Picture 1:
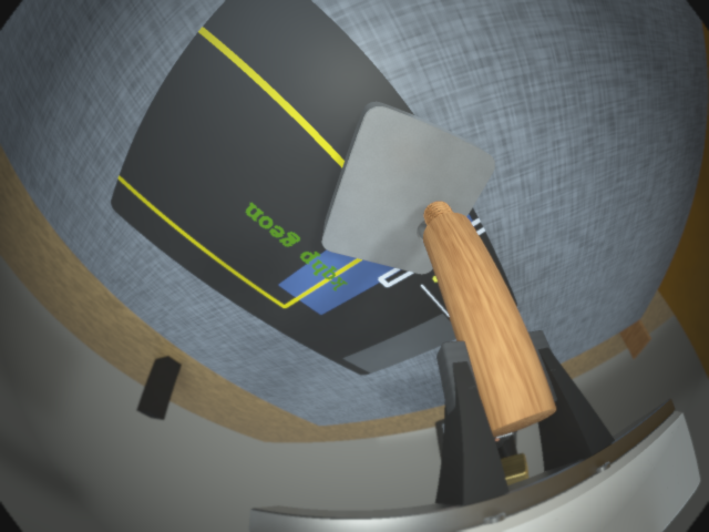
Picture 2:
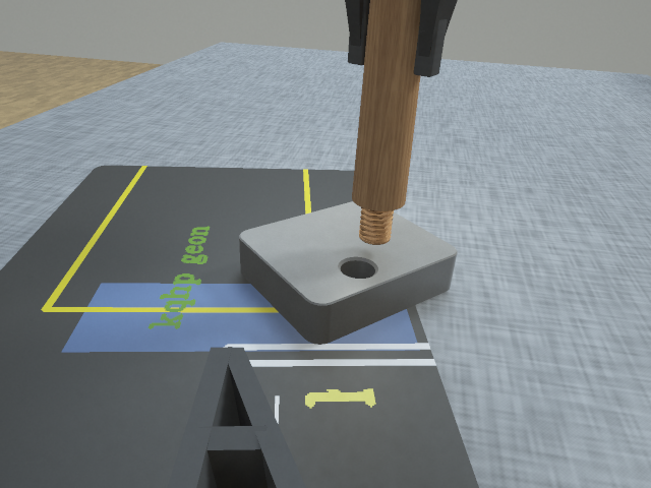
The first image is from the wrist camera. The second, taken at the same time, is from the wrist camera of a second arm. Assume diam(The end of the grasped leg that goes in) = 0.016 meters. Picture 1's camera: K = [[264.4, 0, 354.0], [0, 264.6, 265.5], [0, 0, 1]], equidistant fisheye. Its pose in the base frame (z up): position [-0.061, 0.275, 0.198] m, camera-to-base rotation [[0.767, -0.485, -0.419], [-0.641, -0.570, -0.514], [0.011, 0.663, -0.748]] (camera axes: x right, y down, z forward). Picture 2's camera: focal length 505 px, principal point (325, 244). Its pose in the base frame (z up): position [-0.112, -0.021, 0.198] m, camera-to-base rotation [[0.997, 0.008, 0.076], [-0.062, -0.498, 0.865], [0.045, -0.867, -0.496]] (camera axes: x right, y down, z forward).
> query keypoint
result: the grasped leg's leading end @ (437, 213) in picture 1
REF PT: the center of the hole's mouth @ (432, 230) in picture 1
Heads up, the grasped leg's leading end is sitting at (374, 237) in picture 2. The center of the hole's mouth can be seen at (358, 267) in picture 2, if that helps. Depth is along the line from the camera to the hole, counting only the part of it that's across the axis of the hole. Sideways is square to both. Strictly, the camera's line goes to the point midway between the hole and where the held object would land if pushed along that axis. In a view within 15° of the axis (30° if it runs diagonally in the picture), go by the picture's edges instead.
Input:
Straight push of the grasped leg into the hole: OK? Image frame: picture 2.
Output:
Not yet. Shift the grasped leg 6.4 mm left and 15.8 mm to the near side. Then guide it straight in.
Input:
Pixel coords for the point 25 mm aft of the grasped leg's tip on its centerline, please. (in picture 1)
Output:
(451, 240)
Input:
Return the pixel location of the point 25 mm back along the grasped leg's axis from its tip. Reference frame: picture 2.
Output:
(379, 190)
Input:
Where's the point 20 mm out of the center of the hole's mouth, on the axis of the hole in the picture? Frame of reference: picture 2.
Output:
(361, 230)
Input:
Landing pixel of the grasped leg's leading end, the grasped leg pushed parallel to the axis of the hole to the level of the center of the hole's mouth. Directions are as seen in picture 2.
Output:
(372, 251)
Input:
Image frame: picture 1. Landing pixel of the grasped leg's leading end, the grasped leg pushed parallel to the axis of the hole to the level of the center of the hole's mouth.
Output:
(433, 205)
